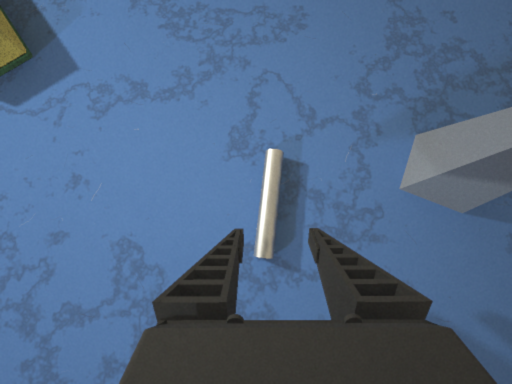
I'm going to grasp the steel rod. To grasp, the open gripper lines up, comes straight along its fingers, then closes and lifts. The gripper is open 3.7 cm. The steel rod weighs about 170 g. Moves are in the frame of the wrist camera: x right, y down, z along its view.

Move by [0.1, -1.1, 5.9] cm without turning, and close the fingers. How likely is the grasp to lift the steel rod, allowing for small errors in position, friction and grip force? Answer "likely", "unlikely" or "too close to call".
unlikely

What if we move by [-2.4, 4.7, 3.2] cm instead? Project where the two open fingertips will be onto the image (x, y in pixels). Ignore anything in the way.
[212, 292] and [264, 291]

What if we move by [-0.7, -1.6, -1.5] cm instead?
[228, 209] and [301, 209]

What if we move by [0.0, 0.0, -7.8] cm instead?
[226, 299] and [385, 298]

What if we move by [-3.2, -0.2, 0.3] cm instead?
[189, 231] and [252, 231]

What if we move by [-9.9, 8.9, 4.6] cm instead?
[119, 339] and [166, 339]

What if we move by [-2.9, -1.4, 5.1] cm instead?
[211, 205] and [257, 204]

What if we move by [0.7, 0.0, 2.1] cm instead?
[256, 229] and [312, 229]
